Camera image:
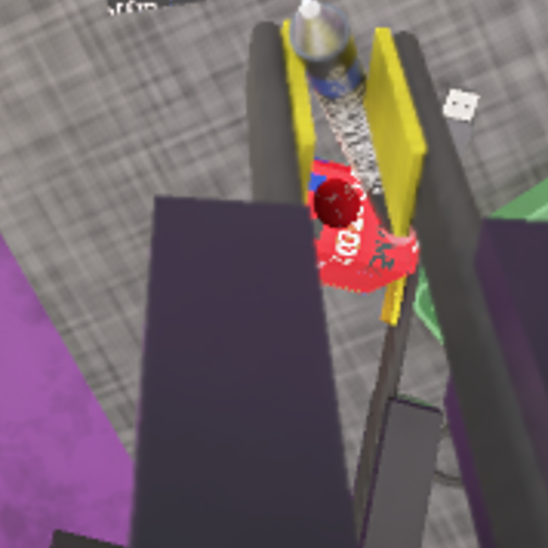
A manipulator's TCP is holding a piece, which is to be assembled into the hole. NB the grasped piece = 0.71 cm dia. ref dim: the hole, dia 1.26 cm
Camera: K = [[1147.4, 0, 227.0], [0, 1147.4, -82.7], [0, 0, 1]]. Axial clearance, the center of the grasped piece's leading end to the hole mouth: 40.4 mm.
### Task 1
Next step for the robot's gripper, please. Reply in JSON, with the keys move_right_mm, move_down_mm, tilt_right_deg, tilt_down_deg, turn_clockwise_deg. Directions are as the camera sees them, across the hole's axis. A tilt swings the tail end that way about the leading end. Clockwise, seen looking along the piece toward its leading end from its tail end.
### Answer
{"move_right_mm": -4.2, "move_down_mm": -12.9, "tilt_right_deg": 20, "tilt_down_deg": 0, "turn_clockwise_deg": 0}

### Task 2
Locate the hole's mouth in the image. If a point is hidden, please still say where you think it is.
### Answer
(337, 203)

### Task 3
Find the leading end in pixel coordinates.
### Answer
(399, 229)

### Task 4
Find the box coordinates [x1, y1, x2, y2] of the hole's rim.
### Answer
[312, 178, 361, 228]

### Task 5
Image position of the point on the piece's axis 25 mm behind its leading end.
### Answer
(391, 207)

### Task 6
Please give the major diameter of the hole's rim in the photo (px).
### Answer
51

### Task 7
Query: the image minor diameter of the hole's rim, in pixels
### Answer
47

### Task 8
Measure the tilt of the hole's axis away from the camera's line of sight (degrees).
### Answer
17

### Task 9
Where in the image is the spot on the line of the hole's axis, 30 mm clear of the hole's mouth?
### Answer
(366, 179)

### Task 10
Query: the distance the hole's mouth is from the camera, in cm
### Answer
30.2 cm

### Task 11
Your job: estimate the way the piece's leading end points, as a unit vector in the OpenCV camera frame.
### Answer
[0.20, 0.41, 0.89]

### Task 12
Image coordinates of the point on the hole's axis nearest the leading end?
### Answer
(377, 169)

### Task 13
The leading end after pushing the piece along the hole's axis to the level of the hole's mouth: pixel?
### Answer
(355, 256)

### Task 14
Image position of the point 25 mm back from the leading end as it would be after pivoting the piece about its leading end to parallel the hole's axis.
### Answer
(434, 208)
